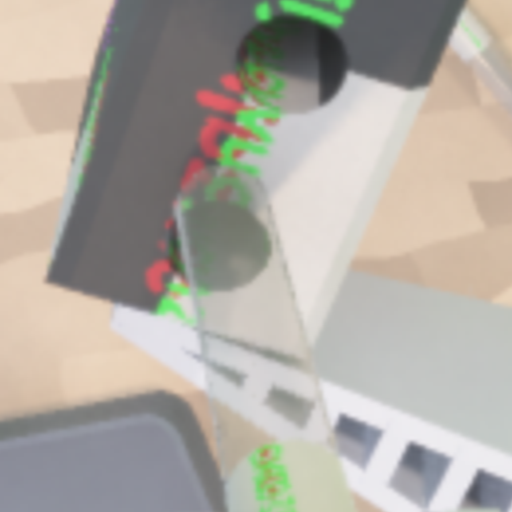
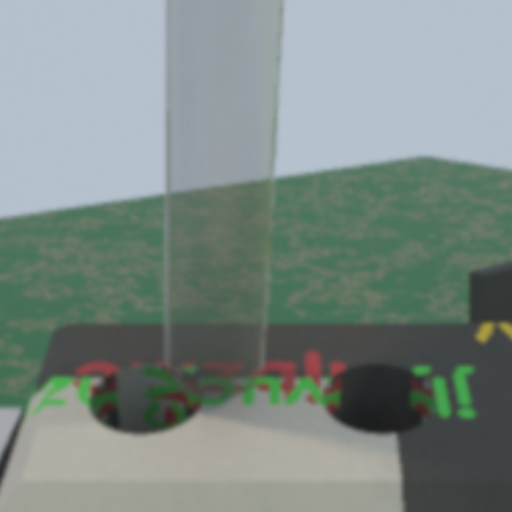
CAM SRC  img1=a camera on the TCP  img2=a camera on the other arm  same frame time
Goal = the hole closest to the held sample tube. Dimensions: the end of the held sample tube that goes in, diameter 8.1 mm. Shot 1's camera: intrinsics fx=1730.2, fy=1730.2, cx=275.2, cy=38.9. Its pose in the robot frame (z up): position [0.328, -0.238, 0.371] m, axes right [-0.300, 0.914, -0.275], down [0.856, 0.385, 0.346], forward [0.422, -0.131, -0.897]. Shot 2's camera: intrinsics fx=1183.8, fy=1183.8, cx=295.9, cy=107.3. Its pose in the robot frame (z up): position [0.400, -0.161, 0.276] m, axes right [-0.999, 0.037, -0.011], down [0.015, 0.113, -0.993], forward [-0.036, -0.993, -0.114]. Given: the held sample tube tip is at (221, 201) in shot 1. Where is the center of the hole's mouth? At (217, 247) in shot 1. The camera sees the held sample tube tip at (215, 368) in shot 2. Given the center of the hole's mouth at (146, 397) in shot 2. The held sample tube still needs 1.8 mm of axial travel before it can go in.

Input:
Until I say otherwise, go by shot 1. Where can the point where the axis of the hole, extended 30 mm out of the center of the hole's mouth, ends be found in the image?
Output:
(202, 472)
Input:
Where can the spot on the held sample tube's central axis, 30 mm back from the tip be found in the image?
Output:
(271, 420)
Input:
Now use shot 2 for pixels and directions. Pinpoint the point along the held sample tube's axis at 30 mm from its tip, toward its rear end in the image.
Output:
(223, 52)
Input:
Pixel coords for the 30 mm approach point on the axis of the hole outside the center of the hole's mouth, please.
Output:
(126, 57)
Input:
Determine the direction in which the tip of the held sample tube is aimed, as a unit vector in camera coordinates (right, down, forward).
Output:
[-0.05, 0.86, 0.52]
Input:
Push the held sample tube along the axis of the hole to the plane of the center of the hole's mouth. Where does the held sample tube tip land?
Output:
(215, 386)
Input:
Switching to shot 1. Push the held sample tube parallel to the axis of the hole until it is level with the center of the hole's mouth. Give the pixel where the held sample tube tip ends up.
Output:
(221, 190)
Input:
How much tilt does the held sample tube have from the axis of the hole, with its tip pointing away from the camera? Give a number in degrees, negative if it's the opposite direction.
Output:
+1
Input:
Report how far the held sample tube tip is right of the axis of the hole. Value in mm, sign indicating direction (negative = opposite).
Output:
0.0
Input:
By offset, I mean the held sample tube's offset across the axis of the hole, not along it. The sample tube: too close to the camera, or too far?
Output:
Too close
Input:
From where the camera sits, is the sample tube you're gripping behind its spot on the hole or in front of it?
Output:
In front
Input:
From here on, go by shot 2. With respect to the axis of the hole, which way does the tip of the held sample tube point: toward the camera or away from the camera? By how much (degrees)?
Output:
away, 8°
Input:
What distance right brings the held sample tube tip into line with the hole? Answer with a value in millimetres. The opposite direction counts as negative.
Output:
-5.7
